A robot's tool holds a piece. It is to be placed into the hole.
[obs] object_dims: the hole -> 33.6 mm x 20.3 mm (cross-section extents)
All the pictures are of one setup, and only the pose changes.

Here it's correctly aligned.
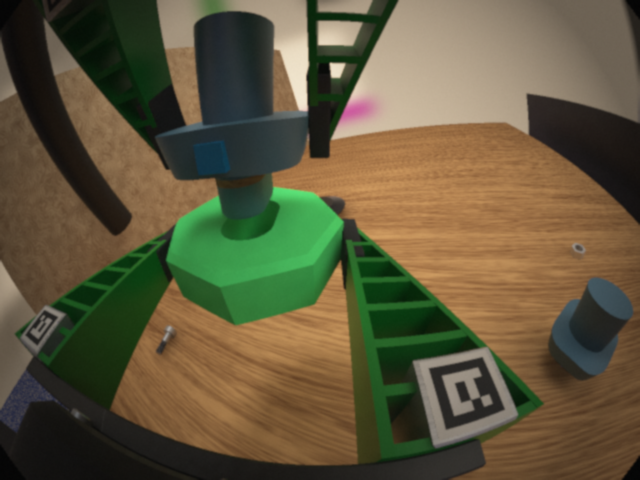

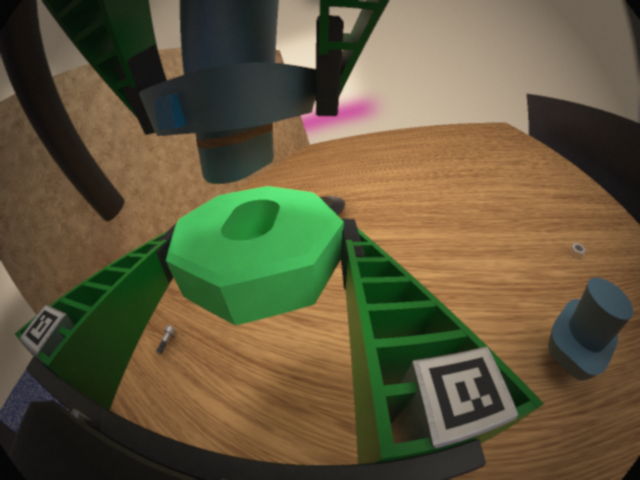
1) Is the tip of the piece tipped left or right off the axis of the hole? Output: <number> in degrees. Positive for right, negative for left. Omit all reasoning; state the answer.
0

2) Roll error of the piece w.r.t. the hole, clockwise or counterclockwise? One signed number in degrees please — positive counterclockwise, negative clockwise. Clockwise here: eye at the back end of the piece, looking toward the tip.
-21
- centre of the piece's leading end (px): (240, 168)
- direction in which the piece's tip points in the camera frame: [-0.02, 0.81, 0.58]

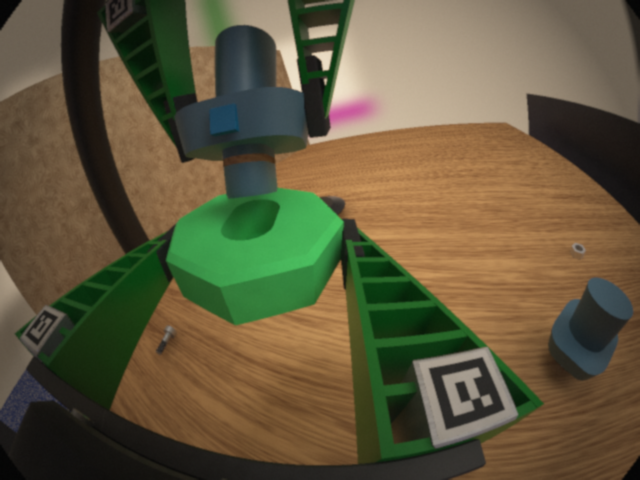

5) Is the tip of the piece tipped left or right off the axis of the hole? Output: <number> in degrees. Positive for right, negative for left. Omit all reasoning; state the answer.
-2

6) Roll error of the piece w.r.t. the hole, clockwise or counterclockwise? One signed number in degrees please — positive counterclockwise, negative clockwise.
1
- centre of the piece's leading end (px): (254, 194)
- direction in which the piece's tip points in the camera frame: [0.08, 0.97, 0.23]

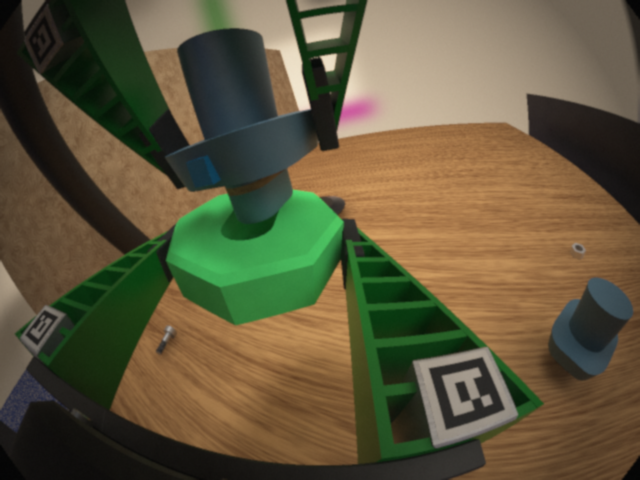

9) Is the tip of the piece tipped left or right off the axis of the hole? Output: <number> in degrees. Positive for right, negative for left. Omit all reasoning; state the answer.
10

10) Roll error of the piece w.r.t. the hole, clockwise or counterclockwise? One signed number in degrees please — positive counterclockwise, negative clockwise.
-17
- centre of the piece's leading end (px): (267, 205)
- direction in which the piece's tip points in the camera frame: [0.19, 0.83, 0.53]

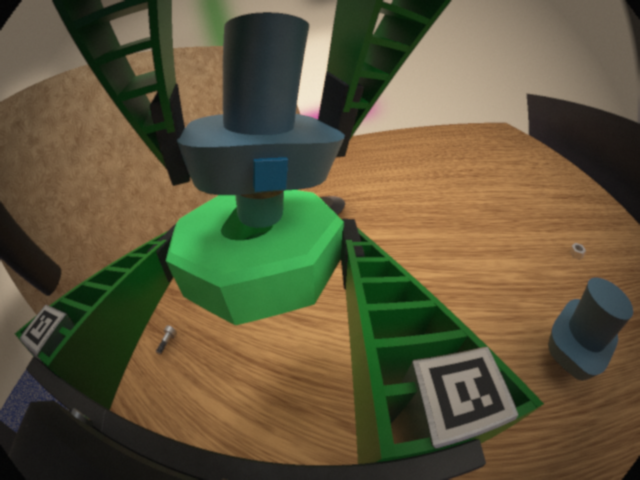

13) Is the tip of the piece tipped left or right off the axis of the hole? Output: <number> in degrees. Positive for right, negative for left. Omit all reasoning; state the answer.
-5

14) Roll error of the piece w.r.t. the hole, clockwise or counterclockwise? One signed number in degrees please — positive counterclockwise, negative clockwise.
22
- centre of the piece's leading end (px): (257, 206)
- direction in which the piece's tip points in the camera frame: [-0.13, 0.79, 0.60]

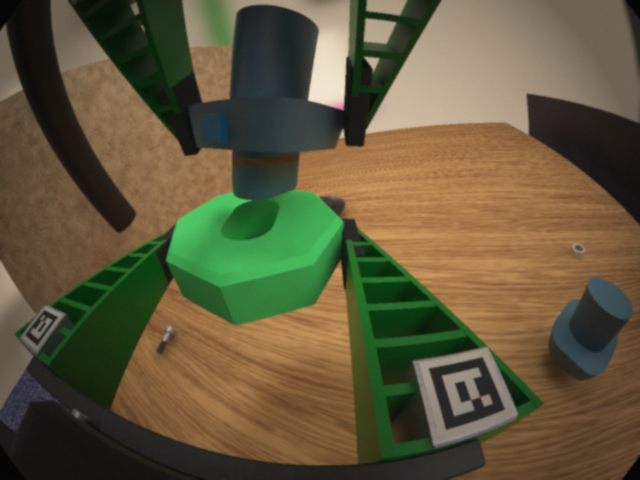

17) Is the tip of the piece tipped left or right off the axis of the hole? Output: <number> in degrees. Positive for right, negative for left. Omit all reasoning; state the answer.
-7

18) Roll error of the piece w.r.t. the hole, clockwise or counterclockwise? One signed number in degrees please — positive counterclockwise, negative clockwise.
-26
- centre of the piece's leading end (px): (266, 190)
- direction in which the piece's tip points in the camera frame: [-0.10, 0.89, 0.44]

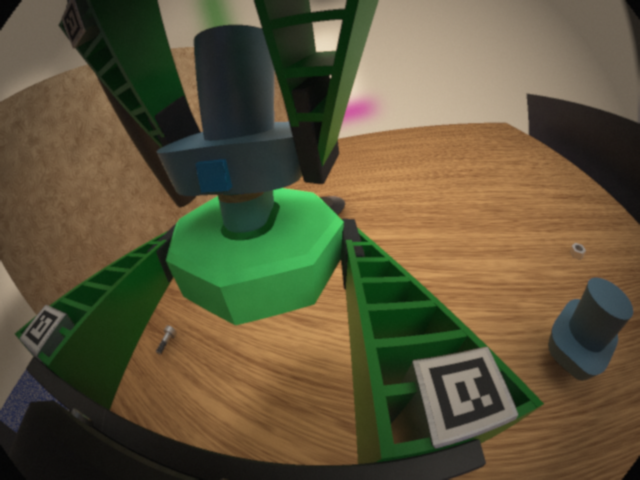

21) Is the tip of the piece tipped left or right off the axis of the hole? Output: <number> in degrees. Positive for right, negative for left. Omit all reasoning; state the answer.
0

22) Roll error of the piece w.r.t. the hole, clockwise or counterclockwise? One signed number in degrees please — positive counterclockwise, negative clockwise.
0
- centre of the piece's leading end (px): (250, 213)
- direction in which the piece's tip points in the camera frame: [-0.01, 0.84, 0.54]

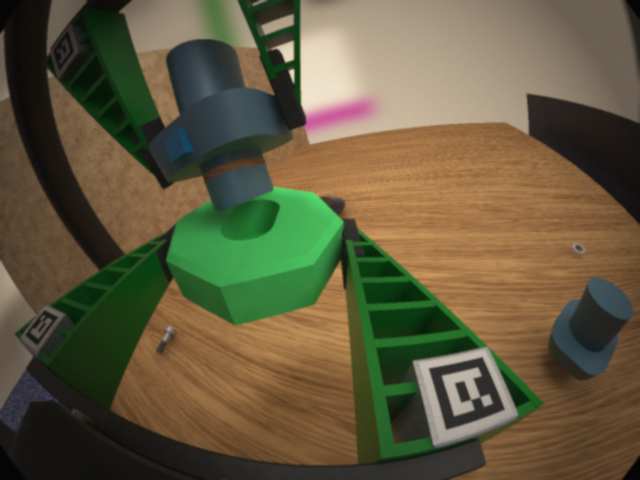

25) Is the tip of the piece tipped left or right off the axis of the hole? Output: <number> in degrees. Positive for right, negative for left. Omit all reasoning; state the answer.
11

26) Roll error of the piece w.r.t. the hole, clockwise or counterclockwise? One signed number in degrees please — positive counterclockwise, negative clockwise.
-14
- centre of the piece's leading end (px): (246, 200)
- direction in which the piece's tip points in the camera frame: [0.31, 0.91, 0.26]
